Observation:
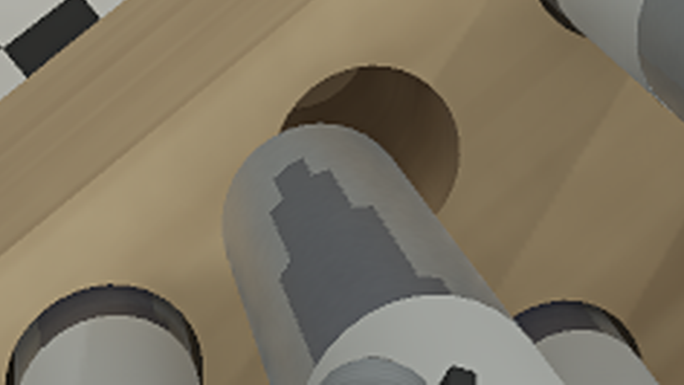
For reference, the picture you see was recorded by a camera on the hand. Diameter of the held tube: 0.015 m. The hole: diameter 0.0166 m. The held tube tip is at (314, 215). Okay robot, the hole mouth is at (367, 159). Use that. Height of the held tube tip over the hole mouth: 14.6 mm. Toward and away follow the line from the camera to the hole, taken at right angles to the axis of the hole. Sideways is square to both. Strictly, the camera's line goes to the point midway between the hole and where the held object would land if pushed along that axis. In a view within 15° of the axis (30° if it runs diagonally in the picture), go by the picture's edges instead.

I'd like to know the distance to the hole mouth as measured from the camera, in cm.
18.7 cm
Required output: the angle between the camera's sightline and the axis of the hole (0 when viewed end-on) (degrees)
21°
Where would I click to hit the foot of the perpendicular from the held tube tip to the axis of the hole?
(400, 215)
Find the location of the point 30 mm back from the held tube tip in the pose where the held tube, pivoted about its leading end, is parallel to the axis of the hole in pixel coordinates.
(385, 369)
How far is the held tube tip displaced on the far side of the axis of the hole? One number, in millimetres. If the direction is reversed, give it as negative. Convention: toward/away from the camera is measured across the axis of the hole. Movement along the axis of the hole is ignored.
-3.6
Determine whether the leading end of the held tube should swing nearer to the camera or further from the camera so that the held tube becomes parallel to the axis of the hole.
nearer
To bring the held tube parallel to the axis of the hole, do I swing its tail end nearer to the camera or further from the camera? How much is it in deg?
further, 5°
